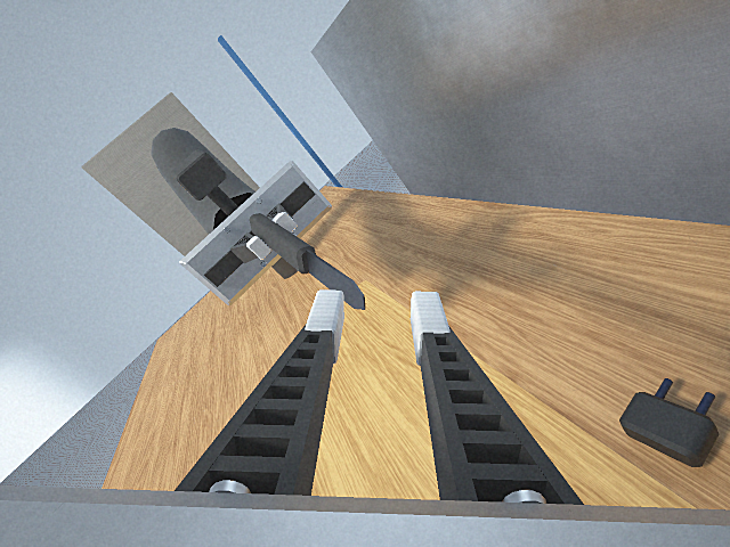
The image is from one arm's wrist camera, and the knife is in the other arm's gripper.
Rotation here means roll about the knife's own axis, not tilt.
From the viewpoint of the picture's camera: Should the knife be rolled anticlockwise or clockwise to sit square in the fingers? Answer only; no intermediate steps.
Anticlockwise
